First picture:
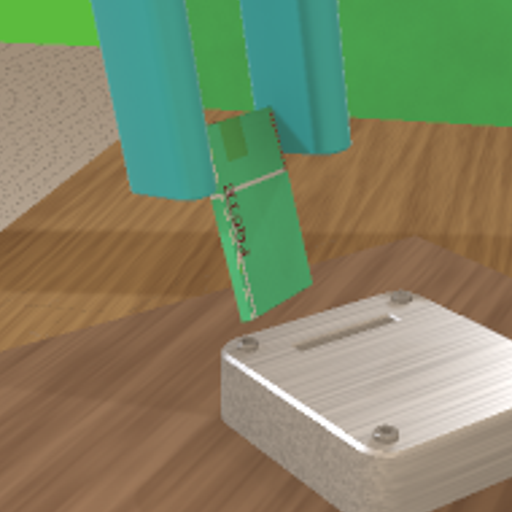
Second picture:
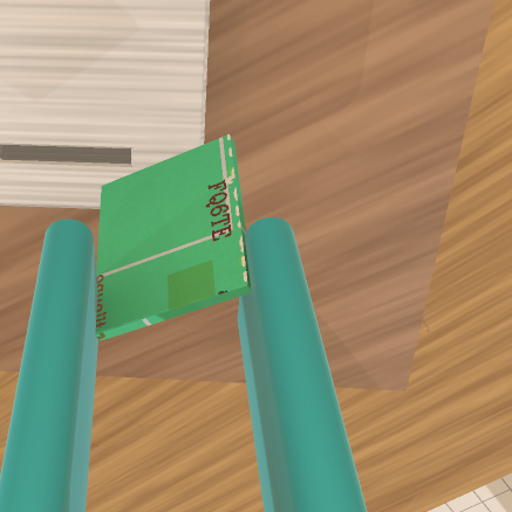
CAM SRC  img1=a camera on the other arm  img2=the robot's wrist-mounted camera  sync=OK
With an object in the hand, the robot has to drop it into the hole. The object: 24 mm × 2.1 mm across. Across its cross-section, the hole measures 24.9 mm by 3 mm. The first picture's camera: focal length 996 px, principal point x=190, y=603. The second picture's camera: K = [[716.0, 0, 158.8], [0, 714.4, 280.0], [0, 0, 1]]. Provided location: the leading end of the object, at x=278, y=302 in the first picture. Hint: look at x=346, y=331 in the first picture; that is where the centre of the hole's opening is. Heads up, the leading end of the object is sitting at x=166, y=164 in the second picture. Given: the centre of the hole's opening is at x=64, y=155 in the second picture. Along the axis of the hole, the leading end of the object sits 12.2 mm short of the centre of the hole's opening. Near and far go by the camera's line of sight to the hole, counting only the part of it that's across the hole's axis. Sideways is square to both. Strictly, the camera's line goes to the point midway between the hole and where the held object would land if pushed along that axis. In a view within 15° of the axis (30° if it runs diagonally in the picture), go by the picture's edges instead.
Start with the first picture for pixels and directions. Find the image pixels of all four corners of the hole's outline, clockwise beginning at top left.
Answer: x=292, y=344, x=389, y=314, x=398, y=319, x=301, y=350
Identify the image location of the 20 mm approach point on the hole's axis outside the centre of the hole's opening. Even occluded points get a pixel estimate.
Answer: x=354, y=232
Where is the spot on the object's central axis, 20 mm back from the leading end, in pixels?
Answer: x=252, y=189
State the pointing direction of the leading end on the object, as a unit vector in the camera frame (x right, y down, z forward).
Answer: [0.27, 0.87, 0.41]
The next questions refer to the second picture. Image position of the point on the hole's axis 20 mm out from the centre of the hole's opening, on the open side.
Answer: x=42, y=196
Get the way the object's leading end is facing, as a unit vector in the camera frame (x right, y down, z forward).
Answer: [-0.01, -0.76, 0.65]
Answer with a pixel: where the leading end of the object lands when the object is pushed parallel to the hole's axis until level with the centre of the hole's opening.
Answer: x=170, y=141
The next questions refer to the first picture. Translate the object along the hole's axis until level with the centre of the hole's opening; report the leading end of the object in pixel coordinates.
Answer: x=276, y=363
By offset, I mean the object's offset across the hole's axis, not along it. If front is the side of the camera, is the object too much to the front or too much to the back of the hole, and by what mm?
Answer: Too much to the front, 14.9 mm.
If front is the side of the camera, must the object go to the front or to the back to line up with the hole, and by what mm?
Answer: To the back, 14.9 mm.
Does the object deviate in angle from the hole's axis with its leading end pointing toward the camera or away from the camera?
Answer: Toward
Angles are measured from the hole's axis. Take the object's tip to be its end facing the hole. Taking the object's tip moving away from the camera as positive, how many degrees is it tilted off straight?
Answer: -13°
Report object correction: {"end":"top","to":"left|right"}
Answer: {"end":"top","to":"right"}
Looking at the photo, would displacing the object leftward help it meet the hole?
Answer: No
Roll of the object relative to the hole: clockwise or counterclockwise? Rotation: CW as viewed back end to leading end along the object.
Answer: Counterclockwise
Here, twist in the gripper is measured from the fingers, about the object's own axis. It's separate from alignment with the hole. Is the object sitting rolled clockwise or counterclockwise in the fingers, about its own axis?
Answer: Counterclockwise
